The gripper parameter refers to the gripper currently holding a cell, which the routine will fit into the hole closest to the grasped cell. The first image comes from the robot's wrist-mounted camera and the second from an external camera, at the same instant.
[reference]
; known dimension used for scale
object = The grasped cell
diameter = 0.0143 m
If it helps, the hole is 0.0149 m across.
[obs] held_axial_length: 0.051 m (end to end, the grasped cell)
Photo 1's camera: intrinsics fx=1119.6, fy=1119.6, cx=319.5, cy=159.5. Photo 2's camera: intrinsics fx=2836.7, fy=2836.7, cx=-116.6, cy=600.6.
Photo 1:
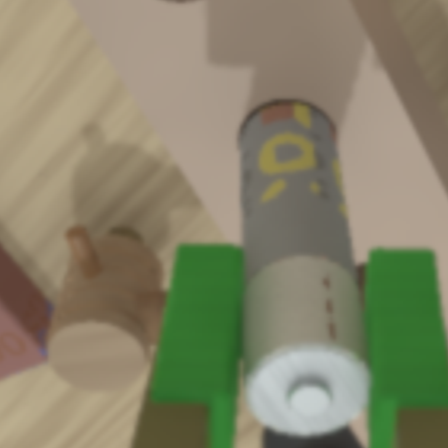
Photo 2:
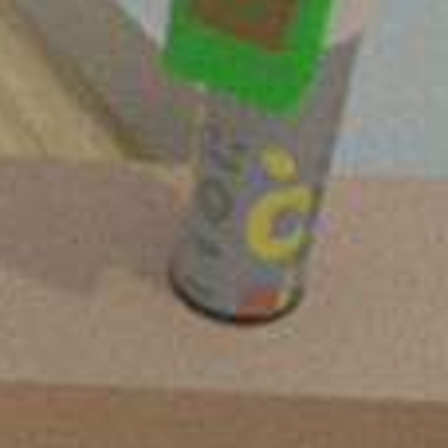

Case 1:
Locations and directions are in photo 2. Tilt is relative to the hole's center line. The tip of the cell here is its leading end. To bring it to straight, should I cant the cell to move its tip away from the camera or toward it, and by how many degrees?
Tip away from the camera, 4.3°

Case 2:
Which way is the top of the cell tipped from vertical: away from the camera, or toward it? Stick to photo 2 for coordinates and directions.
away

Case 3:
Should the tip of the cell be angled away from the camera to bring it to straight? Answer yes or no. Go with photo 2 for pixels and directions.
yes
